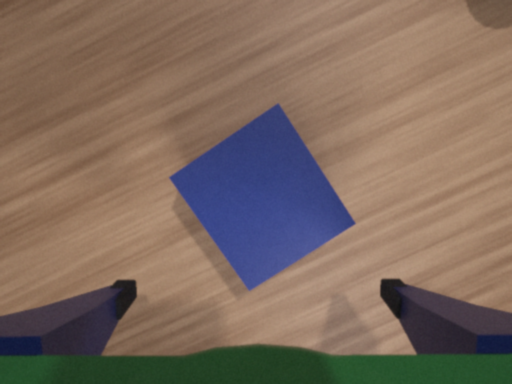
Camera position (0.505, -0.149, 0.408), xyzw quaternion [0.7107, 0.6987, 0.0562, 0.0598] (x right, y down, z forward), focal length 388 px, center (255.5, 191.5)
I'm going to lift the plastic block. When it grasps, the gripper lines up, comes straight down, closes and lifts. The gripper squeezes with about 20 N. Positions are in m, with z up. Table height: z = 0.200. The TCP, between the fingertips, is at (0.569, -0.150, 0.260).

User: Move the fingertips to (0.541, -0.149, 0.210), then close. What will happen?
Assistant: It's held firmly, and lifts cleanly.
